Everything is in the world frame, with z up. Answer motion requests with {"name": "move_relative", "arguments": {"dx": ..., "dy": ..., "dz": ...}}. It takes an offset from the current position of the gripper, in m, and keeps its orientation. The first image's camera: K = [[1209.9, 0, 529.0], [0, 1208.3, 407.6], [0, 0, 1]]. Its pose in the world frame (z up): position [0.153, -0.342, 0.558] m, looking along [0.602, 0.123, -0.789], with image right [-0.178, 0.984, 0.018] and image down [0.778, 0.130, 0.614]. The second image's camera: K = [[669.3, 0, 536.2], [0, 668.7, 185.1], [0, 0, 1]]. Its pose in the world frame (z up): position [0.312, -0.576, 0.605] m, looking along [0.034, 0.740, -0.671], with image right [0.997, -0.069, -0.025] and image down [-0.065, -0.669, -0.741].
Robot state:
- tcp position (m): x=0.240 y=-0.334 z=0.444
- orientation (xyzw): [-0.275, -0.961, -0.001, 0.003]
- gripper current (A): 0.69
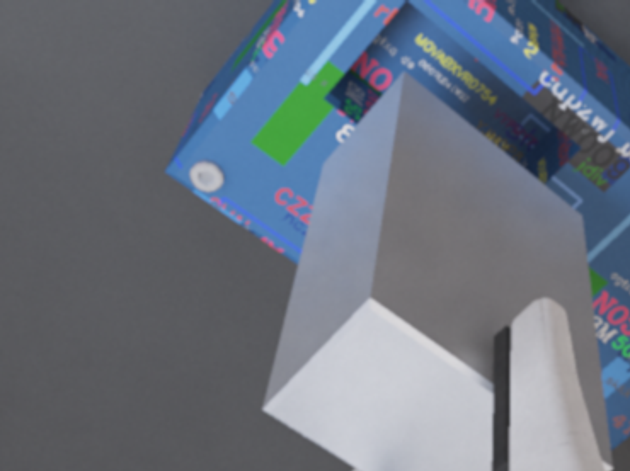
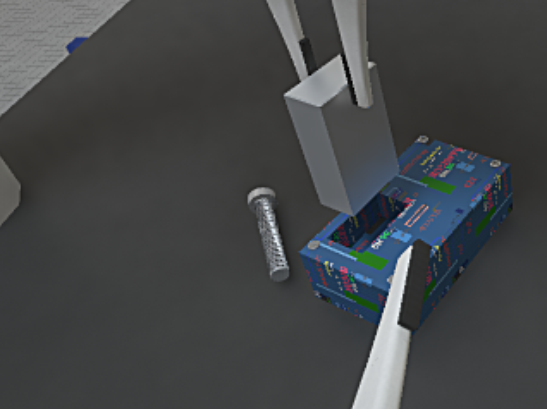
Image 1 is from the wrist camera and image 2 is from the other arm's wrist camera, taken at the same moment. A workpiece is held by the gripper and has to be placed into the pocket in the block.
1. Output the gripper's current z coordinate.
0.444
